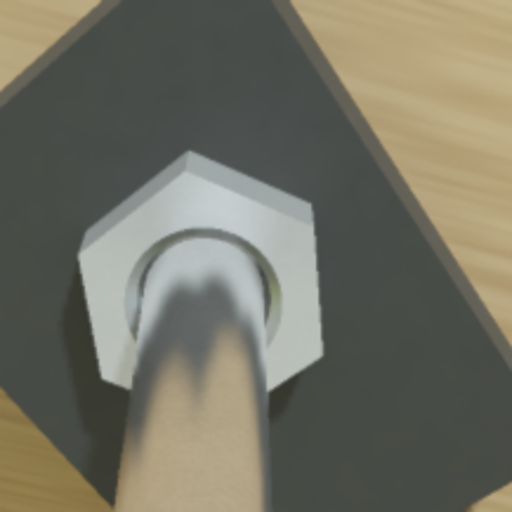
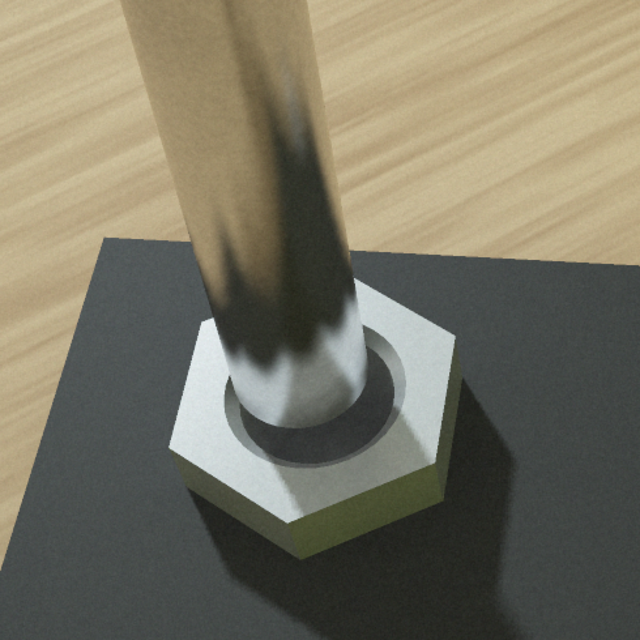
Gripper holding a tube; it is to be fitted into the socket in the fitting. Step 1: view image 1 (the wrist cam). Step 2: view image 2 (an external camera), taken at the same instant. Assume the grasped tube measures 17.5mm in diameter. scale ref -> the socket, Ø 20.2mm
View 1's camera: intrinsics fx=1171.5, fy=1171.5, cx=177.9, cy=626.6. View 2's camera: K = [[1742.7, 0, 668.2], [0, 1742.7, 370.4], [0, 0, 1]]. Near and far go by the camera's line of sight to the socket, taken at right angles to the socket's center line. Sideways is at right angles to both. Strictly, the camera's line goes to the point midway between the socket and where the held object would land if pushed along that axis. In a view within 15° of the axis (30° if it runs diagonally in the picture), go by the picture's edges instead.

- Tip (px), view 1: [203, 296]
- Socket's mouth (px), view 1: [203, 306]
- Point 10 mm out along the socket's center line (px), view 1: [200, 334]
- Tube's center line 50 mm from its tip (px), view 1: [194, 489]
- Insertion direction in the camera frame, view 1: [0.05, -0.61, 0.79]
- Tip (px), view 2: [300, 370]
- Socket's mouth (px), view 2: [315, 390]
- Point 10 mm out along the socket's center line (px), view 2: [302, 346]
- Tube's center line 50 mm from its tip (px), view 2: [241, 115]
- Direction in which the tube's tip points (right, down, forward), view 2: [-0.05, 0.54, 0.84]
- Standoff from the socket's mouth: 2.2 mm
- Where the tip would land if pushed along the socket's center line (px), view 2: [303, 379]
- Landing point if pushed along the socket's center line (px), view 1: [204, 290]
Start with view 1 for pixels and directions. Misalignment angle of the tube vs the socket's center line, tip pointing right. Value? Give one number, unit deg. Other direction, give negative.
-1
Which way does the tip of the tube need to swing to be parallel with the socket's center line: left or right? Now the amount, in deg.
Right, 1°
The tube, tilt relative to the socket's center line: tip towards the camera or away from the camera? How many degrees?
Towards, 3°
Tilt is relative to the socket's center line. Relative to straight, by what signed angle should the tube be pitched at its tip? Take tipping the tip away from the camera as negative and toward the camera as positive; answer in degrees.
-3°
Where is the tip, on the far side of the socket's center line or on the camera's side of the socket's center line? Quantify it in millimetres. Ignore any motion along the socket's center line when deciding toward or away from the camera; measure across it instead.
Camera's side, 2.4 mm
